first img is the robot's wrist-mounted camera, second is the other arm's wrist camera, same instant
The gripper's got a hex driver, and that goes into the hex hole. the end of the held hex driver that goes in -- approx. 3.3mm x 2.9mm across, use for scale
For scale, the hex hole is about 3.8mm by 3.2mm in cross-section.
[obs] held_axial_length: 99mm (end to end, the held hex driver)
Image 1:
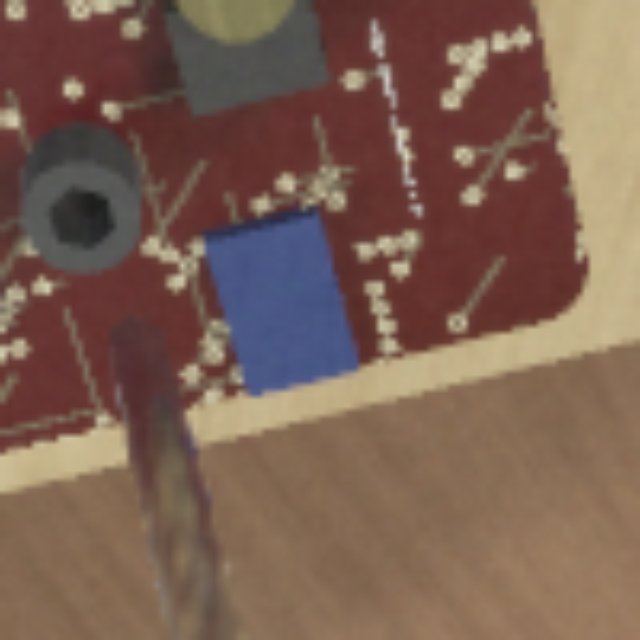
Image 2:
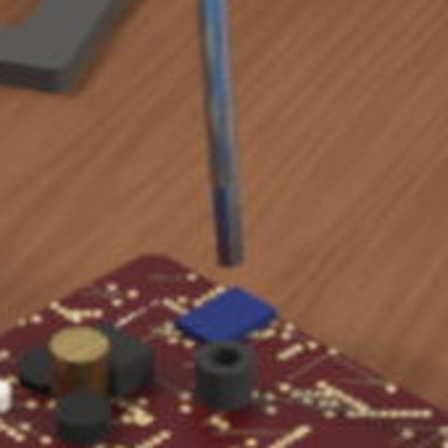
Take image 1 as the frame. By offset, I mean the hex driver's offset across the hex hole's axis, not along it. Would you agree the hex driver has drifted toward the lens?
No
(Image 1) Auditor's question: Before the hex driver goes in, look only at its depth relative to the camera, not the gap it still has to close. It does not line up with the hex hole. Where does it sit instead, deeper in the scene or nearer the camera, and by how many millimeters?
Deeper in the scene, 1.9 mm
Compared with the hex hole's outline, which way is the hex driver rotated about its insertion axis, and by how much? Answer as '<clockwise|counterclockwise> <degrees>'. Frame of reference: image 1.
clockwise 12.3
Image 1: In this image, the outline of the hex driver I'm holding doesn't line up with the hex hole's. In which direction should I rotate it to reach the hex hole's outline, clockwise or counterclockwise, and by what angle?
Counterclockwise, 12.3°.
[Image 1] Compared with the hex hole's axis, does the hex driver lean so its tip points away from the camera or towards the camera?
away
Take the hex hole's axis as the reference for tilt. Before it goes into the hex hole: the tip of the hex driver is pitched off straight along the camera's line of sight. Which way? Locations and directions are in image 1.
Away from the lens
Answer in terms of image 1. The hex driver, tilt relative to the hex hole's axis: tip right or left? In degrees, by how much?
left, 5.4°
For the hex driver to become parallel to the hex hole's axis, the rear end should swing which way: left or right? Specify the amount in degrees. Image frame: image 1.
left, 5.4°
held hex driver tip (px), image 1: [135, 342]
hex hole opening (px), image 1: [81, 218]
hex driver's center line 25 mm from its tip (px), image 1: [193, 577]
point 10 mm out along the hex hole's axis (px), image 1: [80, 305]
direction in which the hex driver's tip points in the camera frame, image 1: [-0.18, -0.60, 0.78]
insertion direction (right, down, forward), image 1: [-0.09, -0.64, 0.76]
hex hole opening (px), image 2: [225, 356]
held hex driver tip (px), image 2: [230, 261]
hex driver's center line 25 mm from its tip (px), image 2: [215, 50]
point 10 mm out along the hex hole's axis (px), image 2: [228, 280]
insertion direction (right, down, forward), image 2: [0.02, 0.80, 0.60]
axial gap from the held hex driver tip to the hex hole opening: 10.2 mm
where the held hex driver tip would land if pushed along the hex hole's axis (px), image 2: [227, 338]
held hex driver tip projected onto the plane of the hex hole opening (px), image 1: [133, 253]
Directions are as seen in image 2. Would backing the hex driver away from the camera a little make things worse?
Yes
